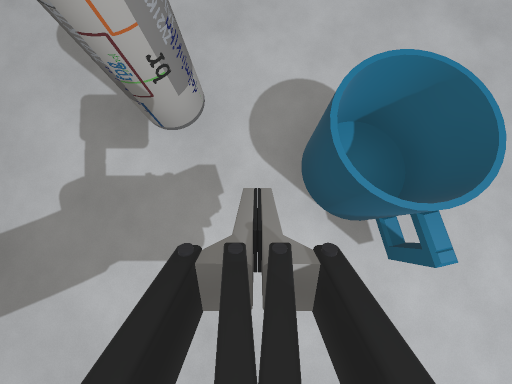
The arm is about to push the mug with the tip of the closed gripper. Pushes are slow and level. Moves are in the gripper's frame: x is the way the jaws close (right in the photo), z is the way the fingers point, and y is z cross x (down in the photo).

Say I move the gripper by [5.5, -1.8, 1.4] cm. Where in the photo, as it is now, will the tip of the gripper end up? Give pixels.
[361, 163]

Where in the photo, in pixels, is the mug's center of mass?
[374, 163]

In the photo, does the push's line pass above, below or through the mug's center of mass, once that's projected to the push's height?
Through it

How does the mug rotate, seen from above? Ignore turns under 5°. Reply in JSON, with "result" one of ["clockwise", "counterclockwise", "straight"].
{"result": "straight"}

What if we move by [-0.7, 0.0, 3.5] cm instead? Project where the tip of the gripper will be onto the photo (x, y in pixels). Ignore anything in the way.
[246, 179]

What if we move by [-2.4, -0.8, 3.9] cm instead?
[220, 165]
